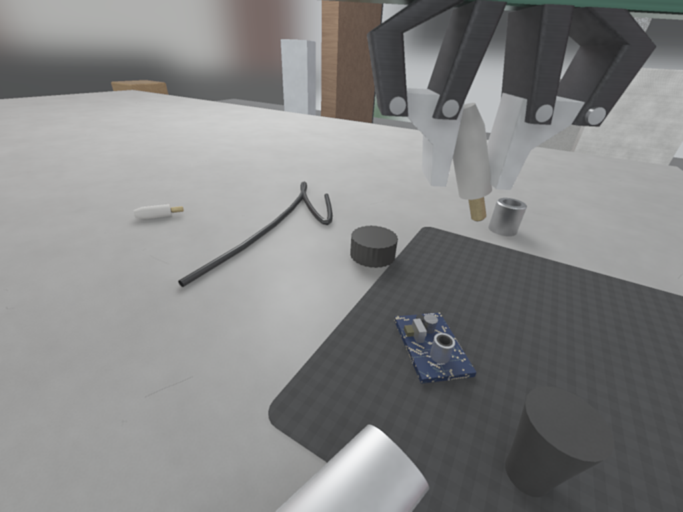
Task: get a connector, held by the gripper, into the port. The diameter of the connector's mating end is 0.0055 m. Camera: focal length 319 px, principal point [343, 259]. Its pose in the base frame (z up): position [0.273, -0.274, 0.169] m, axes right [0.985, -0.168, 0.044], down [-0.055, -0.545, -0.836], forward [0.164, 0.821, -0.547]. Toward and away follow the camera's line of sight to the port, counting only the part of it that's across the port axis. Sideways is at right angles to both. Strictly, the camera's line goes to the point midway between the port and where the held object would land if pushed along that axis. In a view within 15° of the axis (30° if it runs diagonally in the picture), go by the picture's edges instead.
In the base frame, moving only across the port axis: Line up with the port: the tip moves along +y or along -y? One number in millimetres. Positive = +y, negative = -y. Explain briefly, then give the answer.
Move right ≈ 1.2 mm, along [0.81, -0.59, 0.00]
Move to the far side ≈ 7.4 mm, along [0.59, 0.81, 0.00]
y: 1.2 × -0.59 + 7.4 × 0.81 = 5.3 mm
Answer: 5.3

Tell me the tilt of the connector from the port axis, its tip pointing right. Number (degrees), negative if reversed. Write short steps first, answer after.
Tip at [479, 219]
30 mm back along its center line: [467, 140]
If it were straight, that would be at [504, 136]
The difference has a component of 33.7 px left
At about 3.19 px/mm, that's 33.7 / 3.19 = 10.6 mm
Its rear end leans asin(10.6 / 30) = 21° that way, so its tip points right
Answer: 21

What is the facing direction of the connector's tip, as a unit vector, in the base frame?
[0.36, -0.11, -0.93]

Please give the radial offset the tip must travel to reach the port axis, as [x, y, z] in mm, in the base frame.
[5.4, 5.3, 0.0]

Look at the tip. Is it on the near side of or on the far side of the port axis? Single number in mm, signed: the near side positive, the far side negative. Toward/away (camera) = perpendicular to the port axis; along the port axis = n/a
7.4

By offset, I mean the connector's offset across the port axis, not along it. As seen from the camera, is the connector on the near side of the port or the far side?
near

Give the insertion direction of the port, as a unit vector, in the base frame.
[0.00, 0.00, -1.00]

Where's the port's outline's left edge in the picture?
[438, 338]

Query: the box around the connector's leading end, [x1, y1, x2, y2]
[473, 216, 484, 221]

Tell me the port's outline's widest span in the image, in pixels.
12

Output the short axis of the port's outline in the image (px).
8

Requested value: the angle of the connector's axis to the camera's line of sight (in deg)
62

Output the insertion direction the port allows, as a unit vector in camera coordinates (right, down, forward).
[-0.04, 0.84, 0.55]

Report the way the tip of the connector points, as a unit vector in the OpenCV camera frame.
[0.33, 0.82, 0.48]

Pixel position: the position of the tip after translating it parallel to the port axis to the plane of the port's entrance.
[439, 349]
